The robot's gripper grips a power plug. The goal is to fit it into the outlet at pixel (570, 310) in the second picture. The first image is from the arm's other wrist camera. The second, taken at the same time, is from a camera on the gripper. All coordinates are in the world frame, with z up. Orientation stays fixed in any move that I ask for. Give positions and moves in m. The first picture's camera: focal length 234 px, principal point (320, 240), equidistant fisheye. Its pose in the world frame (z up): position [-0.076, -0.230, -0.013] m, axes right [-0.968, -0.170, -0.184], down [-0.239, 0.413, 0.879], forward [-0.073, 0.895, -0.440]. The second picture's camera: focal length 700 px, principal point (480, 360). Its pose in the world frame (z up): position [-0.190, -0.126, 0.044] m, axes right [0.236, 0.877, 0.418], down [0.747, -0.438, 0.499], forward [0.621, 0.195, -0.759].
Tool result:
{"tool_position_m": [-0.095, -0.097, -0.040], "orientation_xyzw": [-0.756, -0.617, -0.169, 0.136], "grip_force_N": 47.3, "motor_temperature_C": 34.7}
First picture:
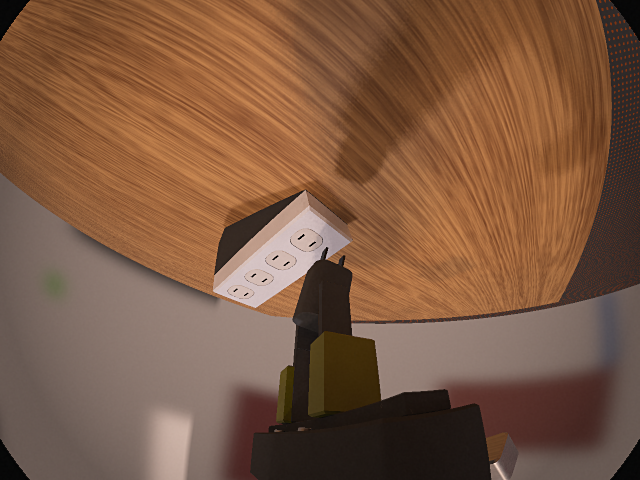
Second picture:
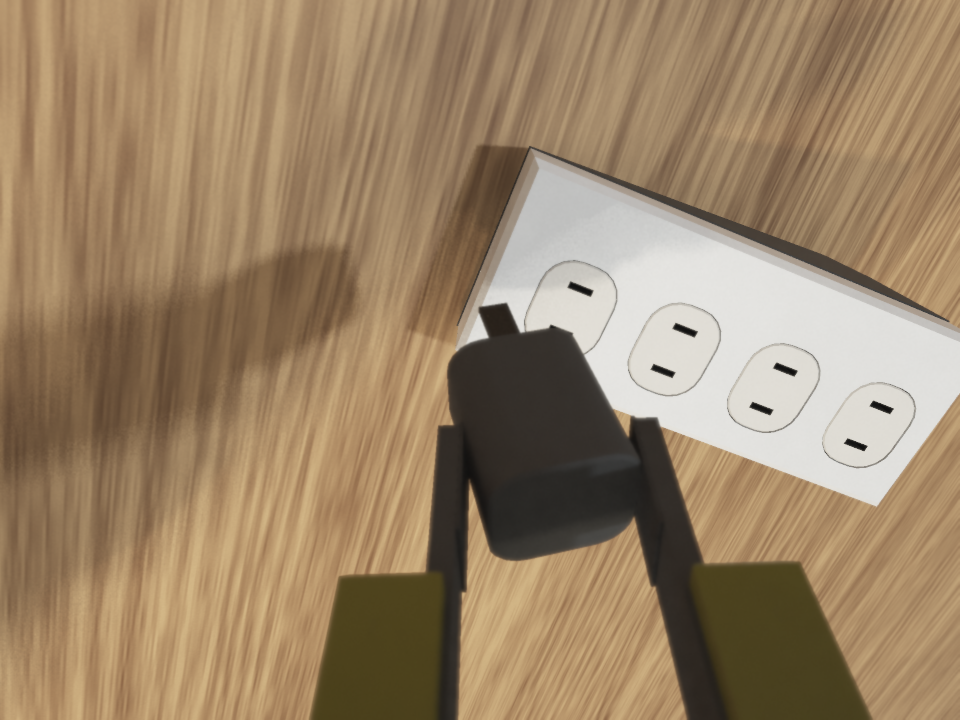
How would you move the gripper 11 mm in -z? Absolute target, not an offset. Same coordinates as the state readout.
[-0.095, -0.097, -0.051]
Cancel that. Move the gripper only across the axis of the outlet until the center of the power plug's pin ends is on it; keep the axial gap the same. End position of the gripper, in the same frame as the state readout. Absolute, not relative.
[-0.085, -0.081, -0.030]
